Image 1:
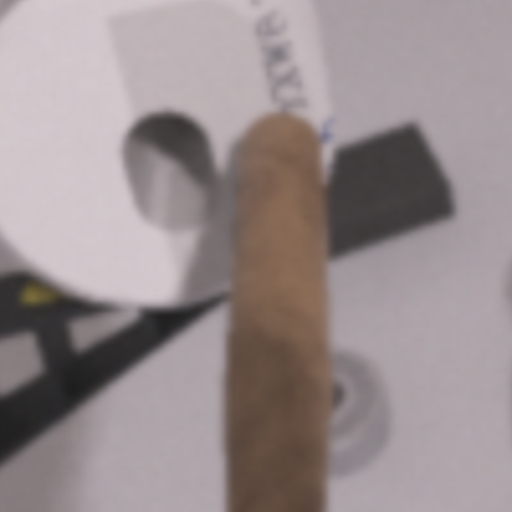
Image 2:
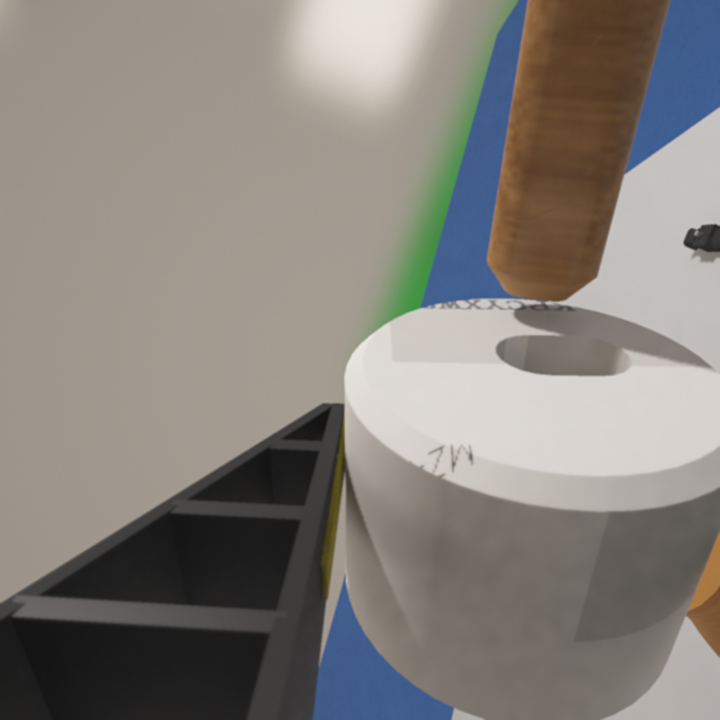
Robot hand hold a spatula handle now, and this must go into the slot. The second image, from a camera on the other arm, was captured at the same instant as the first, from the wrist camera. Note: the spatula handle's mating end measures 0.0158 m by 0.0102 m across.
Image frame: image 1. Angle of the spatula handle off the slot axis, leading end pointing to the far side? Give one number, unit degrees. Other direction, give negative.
-2

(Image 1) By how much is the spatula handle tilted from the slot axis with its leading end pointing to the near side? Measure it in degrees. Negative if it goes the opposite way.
+2

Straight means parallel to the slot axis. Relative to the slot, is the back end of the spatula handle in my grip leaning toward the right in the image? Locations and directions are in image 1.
No

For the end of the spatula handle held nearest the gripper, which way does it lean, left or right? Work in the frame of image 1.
left

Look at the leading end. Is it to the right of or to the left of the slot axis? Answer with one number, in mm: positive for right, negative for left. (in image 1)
+14

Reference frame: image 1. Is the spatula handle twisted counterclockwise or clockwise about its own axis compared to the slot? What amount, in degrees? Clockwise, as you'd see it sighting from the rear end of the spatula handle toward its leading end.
13 degrees clockwise

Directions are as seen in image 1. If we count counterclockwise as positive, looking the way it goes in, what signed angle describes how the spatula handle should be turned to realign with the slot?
13°

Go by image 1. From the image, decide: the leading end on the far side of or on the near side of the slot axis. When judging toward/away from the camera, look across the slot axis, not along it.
Near side
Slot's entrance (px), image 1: (172, 172)
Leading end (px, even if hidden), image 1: (281, 156)
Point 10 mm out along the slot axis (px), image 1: (168, 205)
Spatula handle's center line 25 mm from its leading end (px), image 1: (279, 252)
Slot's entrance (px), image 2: (562, 354)
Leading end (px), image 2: (536, 291)
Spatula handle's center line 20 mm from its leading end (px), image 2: (565, 151)
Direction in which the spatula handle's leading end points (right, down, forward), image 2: [-0.04, 0.86, 0.51]
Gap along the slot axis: 3 mm
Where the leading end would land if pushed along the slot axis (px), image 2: (533, 311)
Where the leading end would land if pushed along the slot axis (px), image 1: (280, 147)

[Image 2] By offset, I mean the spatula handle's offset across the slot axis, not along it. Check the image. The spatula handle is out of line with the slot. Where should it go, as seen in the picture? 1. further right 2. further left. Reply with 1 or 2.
1

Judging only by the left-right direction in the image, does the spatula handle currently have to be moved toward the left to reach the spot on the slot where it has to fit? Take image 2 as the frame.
No
